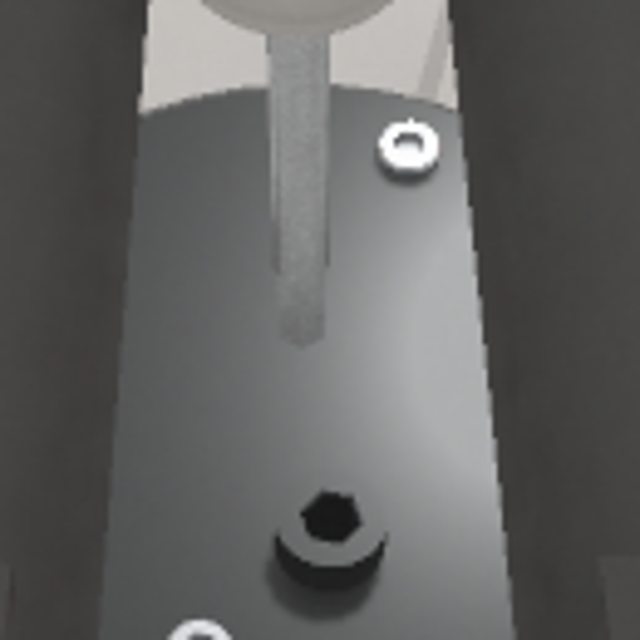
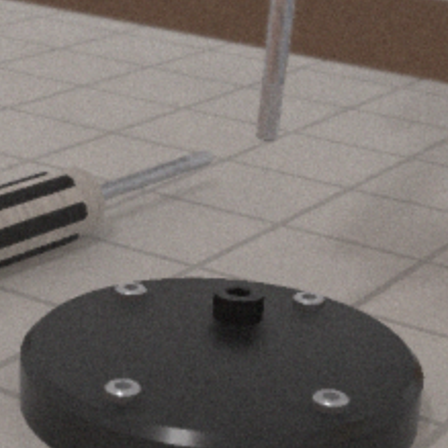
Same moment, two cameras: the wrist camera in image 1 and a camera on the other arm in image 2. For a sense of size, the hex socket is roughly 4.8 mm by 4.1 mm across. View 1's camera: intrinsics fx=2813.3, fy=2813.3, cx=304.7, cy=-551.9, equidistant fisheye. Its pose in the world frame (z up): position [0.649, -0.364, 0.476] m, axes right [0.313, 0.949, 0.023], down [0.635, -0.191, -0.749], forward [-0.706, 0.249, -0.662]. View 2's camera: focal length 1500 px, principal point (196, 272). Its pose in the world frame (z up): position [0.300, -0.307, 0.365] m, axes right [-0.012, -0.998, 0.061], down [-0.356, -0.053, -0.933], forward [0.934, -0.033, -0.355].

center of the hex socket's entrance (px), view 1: (331, 517)
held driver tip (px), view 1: (302, 326)
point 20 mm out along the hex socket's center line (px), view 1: (339, 401)
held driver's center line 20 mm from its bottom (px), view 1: (300, 188)
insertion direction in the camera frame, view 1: [-0.02, 0.75, 0.66]
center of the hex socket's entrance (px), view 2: (239, 291)
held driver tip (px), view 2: (266, 138)
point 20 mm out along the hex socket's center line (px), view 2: (247, 185)
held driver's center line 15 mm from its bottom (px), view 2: (277, 52)
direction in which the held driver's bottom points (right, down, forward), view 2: [-0.10, 0.94, 0.33]
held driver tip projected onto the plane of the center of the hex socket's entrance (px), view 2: (254, 296)
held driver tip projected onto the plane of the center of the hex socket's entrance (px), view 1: (294, 504)
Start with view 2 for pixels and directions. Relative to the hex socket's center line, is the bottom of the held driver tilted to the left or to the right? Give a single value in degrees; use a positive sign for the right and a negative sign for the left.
-2
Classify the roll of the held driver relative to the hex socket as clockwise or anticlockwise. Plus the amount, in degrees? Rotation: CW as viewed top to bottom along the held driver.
18° clockwise
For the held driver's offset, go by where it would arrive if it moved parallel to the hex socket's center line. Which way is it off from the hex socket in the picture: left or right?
Right
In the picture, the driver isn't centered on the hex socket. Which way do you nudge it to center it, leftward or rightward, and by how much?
Leftward, 2.7 mm
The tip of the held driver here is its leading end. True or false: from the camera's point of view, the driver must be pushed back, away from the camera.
True
